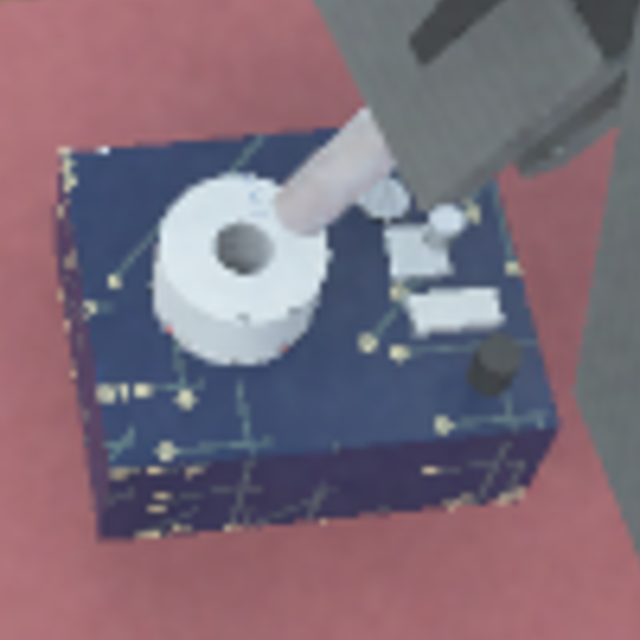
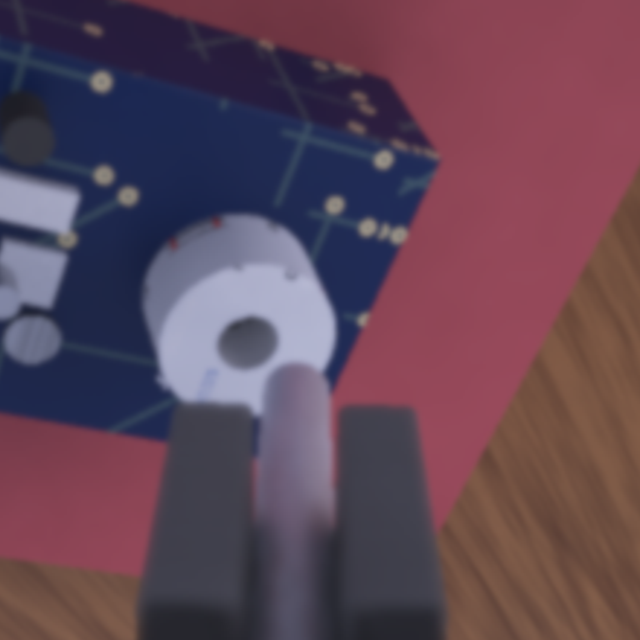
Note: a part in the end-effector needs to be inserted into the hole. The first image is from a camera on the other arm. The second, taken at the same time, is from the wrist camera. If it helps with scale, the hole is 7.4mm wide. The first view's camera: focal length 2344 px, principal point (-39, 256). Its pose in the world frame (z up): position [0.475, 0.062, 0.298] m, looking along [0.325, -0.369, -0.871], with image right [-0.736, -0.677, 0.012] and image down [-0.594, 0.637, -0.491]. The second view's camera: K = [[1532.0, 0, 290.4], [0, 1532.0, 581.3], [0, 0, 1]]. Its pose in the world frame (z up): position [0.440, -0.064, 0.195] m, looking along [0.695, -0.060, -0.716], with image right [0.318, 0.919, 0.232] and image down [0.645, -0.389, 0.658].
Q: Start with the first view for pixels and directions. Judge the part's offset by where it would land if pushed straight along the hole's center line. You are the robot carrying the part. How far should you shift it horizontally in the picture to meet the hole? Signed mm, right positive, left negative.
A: -5 mm
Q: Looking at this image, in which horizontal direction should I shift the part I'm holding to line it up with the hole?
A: To the left.
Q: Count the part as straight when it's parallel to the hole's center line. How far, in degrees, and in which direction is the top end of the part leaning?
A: 19.1° to the right
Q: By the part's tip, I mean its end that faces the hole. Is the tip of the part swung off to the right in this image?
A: No.
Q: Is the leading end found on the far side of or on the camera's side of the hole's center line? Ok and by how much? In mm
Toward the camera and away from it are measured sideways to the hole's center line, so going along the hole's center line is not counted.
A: Camera's side, 6 mm
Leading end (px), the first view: (300, 209)
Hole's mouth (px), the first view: (243, 248)
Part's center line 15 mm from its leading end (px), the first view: (363, 153)
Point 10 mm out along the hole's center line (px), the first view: (253, 206)
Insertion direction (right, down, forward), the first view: [-0.01, 0.49, 0.87]
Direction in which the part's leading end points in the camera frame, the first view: [-0.33, 0.39, 0.86]
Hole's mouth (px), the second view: (248, 343)
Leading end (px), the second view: (295, 393)
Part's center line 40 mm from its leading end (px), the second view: (292, 588)
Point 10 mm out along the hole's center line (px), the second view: (267, 393)
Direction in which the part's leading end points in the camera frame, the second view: [0.01, -0.49, 0.87]
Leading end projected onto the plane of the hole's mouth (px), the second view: (250, 282)
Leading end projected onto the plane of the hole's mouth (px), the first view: (275, 300)
